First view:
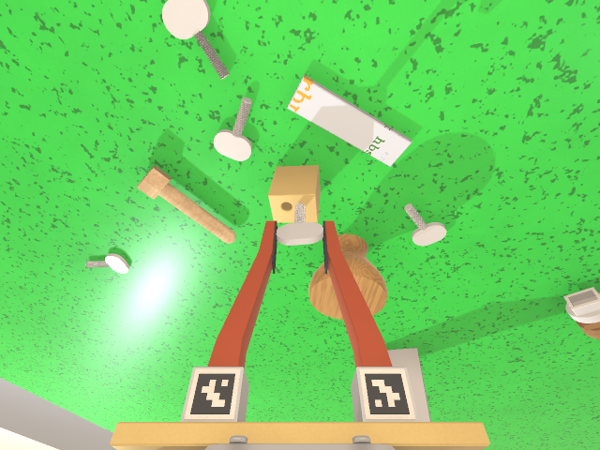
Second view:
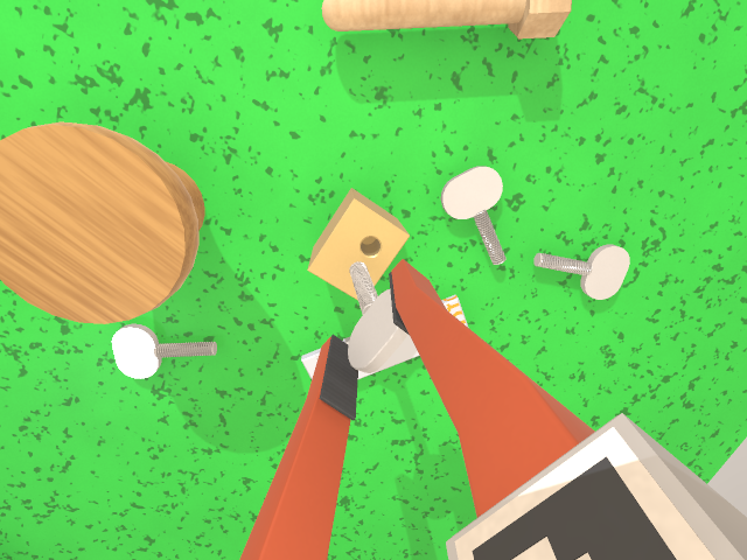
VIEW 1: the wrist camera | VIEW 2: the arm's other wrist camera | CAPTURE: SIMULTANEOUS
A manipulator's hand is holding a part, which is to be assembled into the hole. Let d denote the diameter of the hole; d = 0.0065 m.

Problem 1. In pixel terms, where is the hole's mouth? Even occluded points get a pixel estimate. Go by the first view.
(286, 206)

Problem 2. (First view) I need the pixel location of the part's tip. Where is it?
(299, 207)

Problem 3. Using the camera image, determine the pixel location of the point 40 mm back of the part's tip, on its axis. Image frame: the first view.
(299, 241)

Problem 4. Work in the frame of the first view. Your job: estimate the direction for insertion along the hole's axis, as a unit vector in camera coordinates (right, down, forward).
[0.10, -0.67, 0.74]

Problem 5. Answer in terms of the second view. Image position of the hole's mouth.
(370, 247)

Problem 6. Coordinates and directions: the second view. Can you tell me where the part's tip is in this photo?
(358, 269)

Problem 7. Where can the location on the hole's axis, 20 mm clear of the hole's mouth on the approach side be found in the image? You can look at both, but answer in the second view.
(375, 264)

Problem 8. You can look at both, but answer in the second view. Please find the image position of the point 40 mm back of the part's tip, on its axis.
(386, 351)

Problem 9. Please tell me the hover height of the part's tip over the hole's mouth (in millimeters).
1.2 mm

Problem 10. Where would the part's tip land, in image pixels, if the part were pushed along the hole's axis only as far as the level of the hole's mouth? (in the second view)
(357, 268)

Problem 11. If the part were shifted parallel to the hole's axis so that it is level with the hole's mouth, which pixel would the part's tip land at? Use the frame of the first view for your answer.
(300, 206)

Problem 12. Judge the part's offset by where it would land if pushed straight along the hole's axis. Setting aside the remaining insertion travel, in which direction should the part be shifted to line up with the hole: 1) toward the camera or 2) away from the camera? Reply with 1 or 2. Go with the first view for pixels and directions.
2

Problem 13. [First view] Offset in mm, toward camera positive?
2.5 mm

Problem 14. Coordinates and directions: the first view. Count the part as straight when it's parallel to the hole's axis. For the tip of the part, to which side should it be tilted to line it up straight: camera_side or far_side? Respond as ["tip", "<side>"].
["tip", "camera_side"]

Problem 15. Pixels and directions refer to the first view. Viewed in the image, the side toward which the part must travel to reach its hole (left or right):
Left

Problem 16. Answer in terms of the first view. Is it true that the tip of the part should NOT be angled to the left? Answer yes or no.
yes

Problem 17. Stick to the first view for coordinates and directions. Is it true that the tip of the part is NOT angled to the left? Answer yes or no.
no
